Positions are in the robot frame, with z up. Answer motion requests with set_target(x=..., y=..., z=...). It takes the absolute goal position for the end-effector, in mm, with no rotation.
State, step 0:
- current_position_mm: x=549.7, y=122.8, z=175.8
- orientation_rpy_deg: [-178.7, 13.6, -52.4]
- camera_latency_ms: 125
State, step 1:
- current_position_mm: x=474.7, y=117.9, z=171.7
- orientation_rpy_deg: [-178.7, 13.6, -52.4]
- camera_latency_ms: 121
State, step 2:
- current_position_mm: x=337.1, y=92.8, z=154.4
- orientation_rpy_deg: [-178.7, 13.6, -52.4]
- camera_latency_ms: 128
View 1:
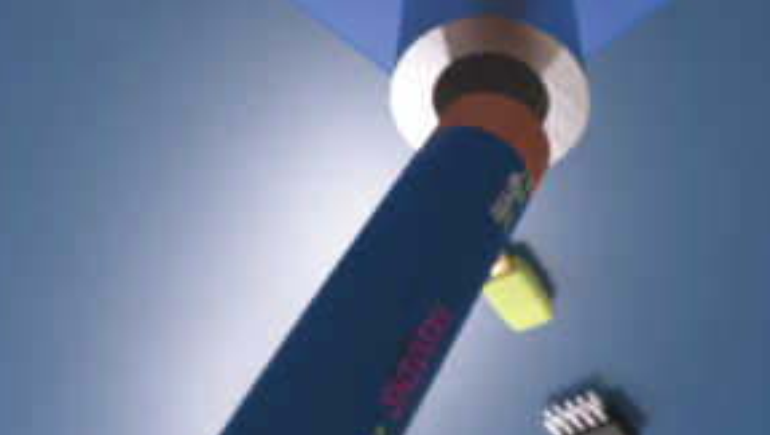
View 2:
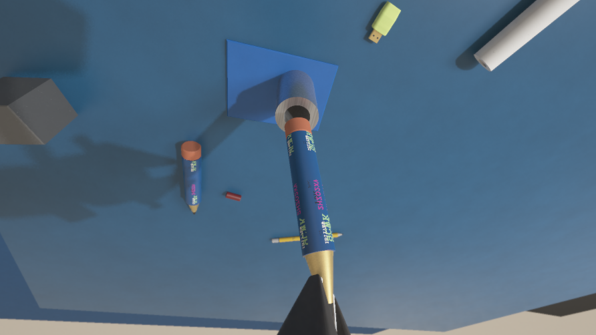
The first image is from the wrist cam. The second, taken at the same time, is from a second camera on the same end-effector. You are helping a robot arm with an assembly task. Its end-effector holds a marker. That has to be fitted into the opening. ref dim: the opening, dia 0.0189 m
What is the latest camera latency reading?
128 ms

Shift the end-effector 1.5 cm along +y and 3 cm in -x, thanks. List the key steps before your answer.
Now at x=337.1, y=92.8, z=154.4
Move by x=-30.0, y=15.0, z=0.0
x: 337.1 - 30.0 = 307.1
y: 92.8 + 15.0 = 107.8
z: 154.4 + 0.0 = 154.4
So: set_target(x=307.1, y=107.8, z=154.4)

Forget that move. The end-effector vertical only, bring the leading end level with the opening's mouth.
set_target(x=337.1, y=92.8, z=143.4)

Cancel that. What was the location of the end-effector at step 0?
x=549.7, y=122.8, z=175.8
